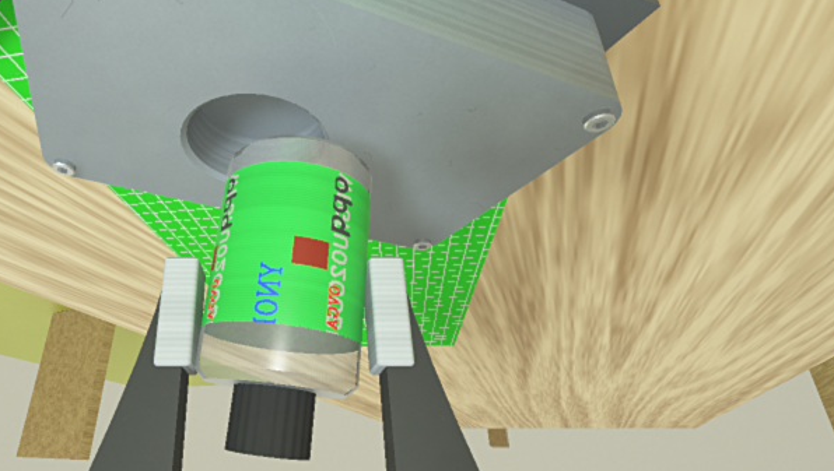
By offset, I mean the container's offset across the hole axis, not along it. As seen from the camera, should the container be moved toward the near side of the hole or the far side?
far

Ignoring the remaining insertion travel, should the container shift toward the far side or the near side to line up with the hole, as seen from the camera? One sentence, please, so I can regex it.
It should shift toward the far side.

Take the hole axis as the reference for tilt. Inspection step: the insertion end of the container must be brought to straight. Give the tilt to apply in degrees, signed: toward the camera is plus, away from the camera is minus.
-6°

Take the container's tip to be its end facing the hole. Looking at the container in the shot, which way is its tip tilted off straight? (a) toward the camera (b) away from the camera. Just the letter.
a

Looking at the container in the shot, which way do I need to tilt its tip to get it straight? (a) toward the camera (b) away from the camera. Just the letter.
b

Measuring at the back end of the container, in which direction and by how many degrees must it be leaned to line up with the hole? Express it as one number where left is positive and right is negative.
-4°

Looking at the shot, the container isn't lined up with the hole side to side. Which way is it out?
Right

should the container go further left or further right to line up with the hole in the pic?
further left
